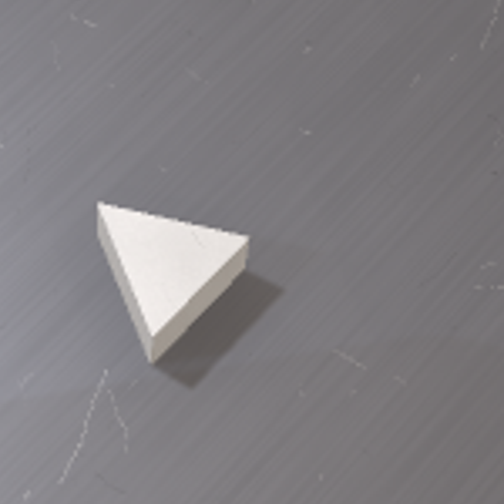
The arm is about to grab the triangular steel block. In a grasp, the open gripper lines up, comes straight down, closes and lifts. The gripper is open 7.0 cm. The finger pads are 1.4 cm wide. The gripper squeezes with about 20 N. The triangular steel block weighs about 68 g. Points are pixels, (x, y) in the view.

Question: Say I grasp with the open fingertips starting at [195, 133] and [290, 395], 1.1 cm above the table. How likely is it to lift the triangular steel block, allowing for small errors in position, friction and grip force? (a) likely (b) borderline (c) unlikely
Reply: b
